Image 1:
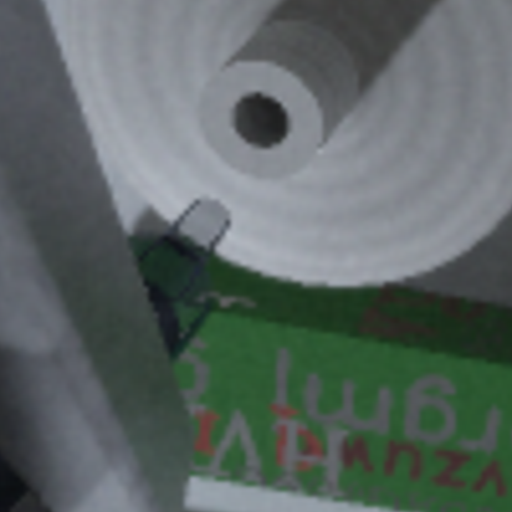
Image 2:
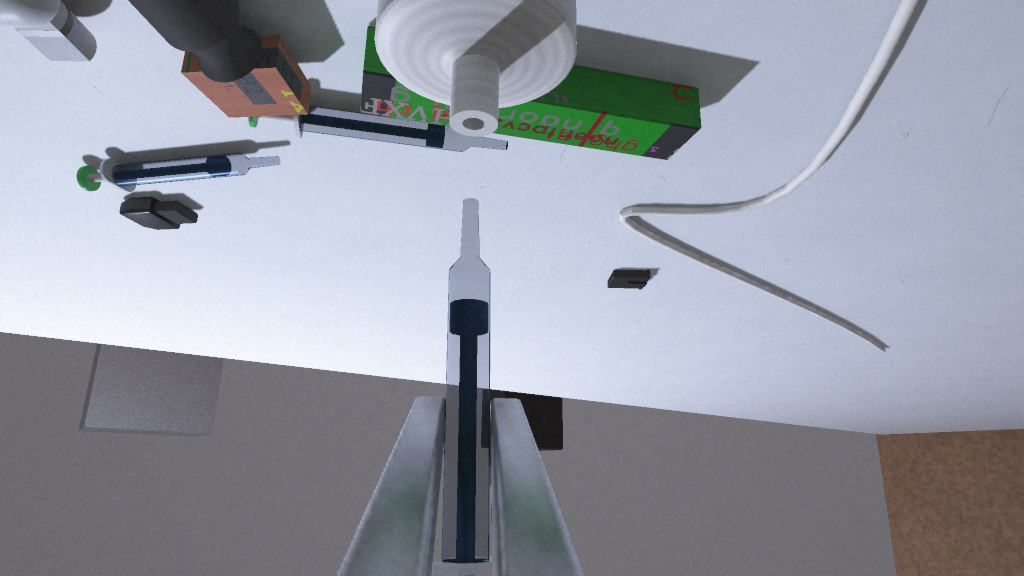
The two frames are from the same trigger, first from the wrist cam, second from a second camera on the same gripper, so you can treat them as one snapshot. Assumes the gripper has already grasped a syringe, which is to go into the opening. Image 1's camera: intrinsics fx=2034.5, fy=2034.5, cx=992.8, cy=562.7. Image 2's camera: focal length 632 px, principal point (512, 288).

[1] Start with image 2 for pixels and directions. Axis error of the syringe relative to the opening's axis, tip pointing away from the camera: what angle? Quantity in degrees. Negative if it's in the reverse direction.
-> 1
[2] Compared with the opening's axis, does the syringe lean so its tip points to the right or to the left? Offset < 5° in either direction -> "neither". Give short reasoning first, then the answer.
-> Tip at (470, 201)
50 mm back along its center line: (467, 427)
If it were straight, that would be at (461, 428)
The difference has a component of 5.4 px to the right
At about 4.97 px/mm, that's 5.4 / 4.97 = 1.1 mm
Its rear end leans asin(1.1 / 50) = 1° that way, so its tip points to the left
Answer: neither
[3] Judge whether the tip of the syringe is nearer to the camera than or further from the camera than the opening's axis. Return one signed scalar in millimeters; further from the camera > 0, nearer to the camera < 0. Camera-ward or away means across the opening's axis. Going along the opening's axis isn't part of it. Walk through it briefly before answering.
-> Image 2: tip at (470, 201), opening at (473, 123)
Image 1: tip at (209, 217), opening at (260, 120)
Let g be the gap along the axis, d the offset away from image 2's camera, and s the offset to the right in image 2
s ≈ 0.0 mm
In image 2 it looks 16.9 mm out along the axis: 0.86 g + 0.52 d = 16.9
In image 1 it looks 2.0 mm across the axis (right is positive): 0.69 d + 0.72 s = 2.0
Solving: g = 17.9 mm, d = 2.9 mm
Answer: 2.9
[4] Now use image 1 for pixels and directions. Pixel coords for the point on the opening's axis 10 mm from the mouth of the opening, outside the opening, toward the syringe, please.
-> (230, 154)
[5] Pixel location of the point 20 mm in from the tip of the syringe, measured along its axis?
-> (140, 302)
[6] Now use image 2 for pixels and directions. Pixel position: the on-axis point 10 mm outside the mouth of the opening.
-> (472, 163)
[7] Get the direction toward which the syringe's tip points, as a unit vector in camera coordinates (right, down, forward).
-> [-0.01, -0.95, 0.30]
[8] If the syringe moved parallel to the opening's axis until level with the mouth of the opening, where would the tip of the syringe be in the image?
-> (473, 130)
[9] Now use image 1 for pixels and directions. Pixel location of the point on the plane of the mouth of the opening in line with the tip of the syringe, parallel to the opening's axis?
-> (265, 150)
